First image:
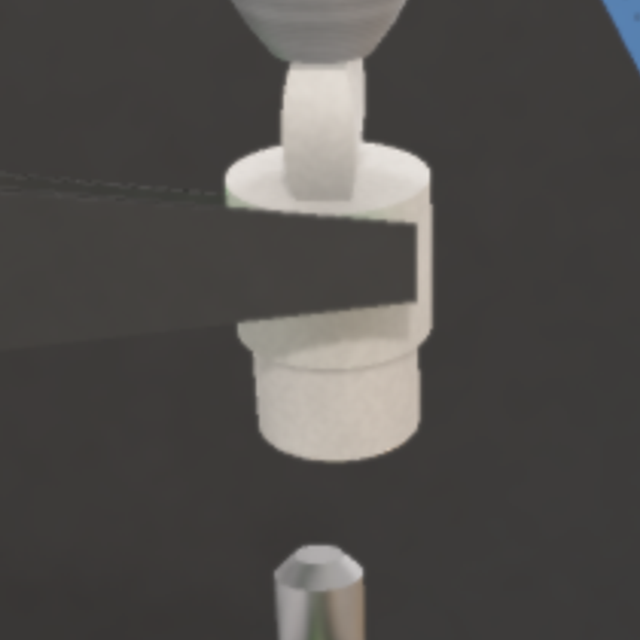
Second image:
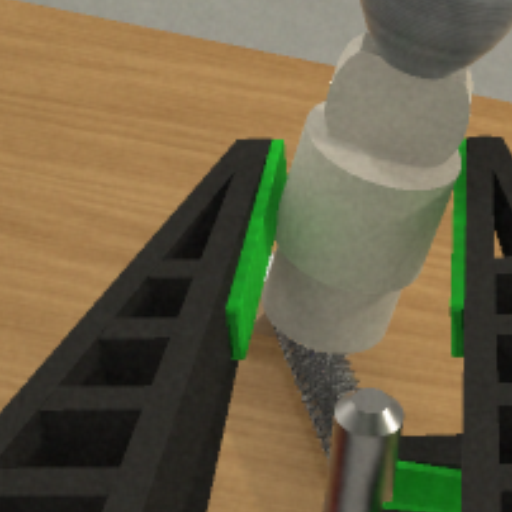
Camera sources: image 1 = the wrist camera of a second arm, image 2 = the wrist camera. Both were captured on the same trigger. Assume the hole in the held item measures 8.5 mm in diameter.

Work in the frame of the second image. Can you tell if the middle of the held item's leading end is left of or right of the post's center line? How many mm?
left, 6 mm

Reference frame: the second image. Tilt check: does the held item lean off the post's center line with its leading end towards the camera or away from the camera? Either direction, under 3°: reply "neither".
neither

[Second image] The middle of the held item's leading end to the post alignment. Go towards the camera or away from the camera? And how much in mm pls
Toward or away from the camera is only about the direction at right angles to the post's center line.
towards, 2 mm

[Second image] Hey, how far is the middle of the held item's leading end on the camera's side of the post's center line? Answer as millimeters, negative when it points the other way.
-2

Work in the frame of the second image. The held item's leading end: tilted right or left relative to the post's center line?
left

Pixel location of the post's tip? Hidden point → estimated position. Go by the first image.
[317, 554]

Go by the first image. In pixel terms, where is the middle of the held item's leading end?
[339, 422]

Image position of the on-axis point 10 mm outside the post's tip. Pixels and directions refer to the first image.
[313, 447]

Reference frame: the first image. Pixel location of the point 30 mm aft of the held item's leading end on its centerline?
[324, 88]

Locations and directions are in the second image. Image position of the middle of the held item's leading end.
[324, 311]

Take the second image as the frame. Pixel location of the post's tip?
[371, 400]

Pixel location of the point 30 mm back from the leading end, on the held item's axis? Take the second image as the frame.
[405, 83]

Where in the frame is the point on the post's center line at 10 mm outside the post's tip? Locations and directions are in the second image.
[380, 330]

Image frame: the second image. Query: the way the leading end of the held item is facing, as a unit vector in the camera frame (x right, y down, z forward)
[-0.32, 0.84, 0.44]

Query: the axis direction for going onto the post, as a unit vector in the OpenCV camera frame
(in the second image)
[-0.14, 0.88, 0.46]

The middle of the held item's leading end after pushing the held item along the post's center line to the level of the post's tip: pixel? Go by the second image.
[316, 382]

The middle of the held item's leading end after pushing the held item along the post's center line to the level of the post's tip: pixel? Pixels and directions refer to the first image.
[342, 527]
